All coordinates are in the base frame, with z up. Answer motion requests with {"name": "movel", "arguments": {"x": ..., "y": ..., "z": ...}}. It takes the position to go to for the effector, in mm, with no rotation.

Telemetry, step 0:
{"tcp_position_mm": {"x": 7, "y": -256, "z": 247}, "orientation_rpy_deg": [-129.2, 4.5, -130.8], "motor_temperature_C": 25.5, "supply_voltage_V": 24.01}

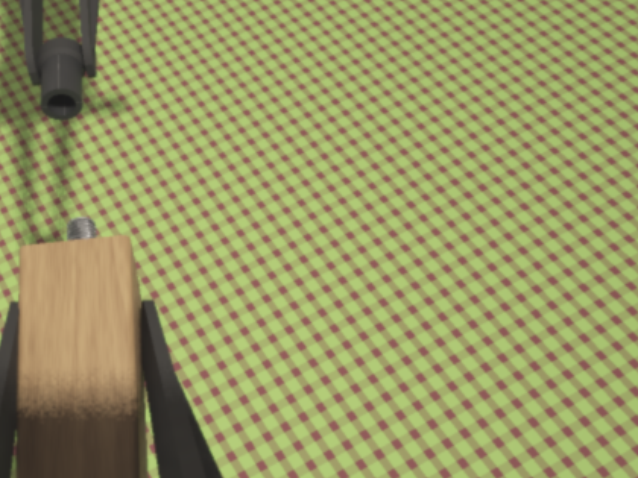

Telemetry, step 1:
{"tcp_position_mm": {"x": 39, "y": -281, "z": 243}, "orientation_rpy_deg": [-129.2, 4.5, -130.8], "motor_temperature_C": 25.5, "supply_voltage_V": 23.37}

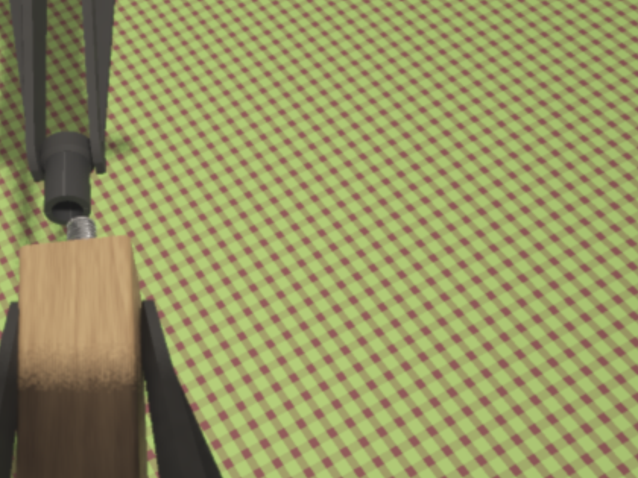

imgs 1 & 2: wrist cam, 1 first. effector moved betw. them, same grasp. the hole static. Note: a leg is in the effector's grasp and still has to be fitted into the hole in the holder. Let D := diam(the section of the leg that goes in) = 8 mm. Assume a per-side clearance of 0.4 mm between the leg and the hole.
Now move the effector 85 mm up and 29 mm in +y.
{"name": "movel", "arguments": {"x": 39, "y": -252, "z": 328}}
